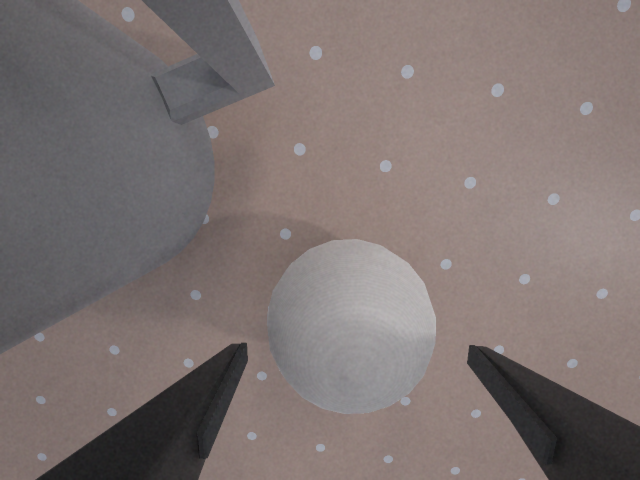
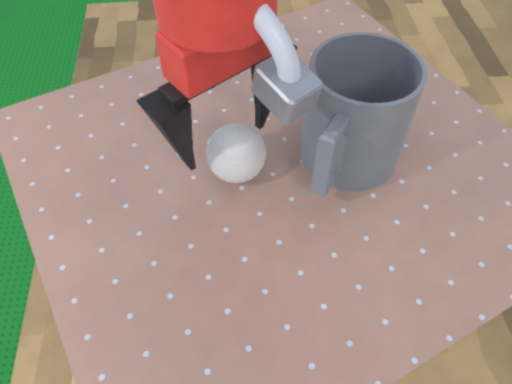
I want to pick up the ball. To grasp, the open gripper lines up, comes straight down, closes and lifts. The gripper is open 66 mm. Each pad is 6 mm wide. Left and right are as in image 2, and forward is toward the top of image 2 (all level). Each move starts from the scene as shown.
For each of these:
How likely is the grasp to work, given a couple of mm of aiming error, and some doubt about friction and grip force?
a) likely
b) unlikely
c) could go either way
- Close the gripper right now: a
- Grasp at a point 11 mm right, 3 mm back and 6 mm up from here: c
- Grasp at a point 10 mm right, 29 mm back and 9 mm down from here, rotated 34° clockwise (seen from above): b
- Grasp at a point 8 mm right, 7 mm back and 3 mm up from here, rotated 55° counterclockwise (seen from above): a
